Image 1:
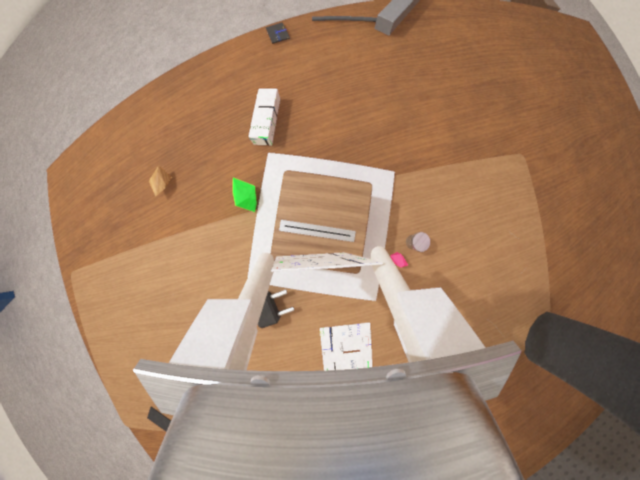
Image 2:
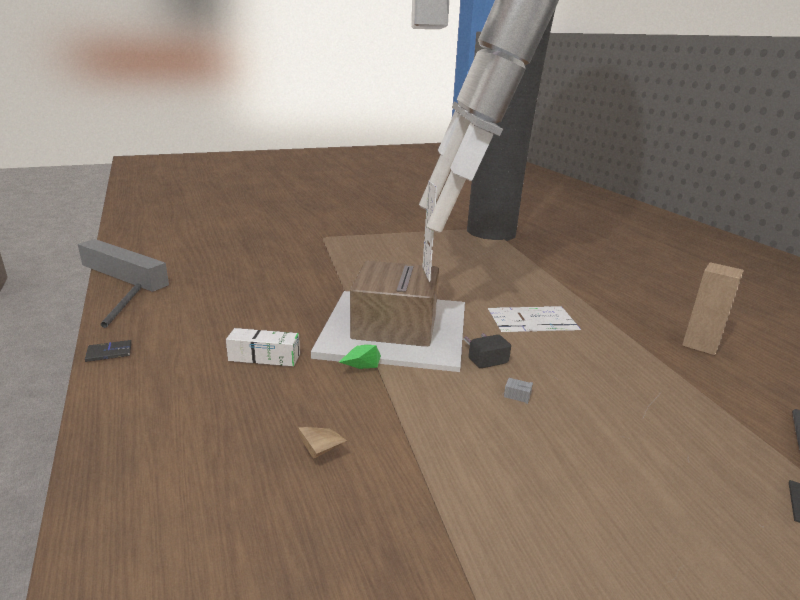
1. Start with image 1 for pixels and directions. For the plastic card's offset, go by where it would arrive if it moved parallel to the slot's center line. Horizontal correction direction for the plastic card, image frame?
right
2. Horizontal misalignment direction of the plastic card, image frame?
left
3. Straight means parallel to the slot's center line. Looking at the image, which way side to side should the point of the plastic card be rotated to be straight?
Right
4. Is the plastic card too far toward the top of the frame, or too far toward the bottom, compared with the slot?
Too far toward the bottom
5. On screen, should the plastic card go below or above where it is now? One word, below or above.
above
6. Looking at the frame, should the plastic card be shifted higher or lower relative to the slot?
Higher
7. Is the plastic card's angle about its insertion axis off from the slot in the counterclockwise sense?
Yes.
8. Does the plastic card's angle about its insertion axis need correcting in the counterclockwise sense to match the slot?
No.
